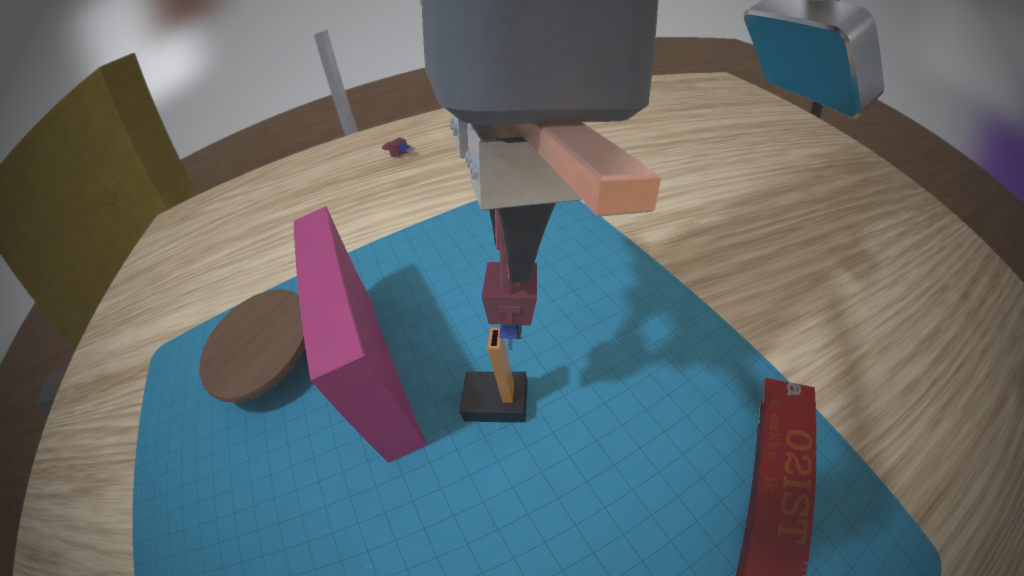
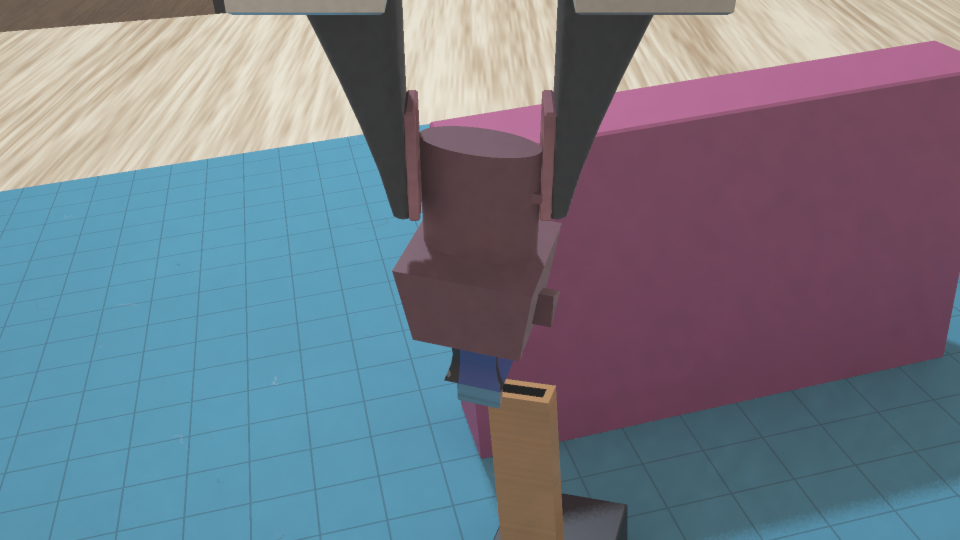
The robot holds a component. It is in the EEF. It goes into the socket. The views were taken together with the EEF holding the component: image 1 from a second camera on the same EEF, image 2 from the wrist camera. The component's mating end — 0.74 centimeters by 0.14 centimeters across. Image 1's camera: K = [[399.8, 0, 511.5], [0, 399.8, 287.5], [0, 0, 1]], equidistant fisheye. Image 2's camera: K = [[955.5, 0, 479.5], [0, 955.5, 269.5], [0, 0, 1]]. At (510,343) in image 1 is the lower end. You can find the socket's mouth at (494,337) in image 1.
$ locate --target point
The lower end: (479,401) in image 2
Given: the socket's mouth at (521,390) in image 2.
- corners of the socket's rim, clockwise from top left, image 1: (492,330), (498,330), (496,346), (490,346)
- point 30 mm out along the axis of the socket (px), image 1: (482,286)
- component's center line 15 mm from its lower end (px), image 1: (510,316)
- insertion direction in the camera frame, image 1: [0.12, 0.71, 0.70]
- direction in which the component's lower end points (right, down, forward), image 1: [0.00, 0.79, 0.62]
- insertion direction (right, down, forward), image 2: [0.08, 0.86, 0.50]
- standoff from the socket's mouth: 2 mm
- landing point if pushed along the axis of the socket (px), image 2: (480,412)
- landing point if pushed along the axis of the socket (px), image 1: (511,347)

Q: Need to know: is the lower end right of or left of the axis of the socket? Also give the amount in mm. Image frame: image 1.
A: 6 mm right

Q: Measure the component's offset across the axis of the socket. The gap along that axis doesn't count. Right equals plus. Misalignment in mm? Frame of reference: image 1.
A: 6 mm

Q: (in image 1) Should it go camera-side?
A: No.

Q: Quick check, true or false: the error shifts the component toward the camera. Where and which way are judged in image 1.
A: True

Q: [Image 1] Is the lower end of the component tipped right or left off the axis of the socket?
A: left

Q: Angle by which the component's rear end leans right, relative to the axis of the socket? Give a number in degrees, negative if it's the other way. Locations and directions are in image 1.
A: 8

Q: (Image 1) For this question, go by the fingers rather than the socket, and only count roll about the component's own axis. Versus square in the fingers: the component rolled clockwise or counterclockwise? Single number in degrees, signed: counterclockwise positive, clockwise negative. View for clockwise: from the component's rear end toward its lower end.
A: -17

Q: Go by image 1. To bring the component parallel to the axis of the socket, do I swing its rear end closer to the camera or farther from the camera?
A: closer

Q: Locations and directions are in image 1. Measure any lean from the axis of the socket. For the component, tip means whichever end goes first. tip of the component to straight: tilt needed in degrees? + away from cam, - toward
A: +5°

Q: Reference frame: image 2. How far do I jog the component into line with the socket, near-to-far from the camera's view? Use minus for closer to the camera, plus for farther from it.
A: +5 mm

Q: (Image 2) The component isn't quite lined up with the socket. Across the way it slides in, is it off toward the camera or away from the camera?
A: toward
